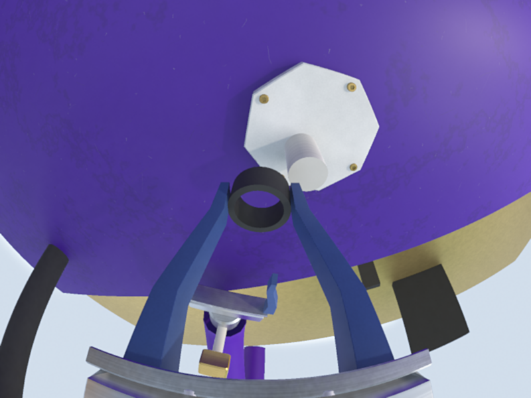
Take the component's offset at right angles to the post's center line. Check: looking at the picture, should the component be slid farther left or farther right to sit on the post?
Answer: Farther right

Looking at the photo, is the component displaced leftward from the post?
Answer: Yes

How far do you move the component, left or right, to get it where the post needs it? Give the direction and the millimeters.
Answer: 28.3 mm right
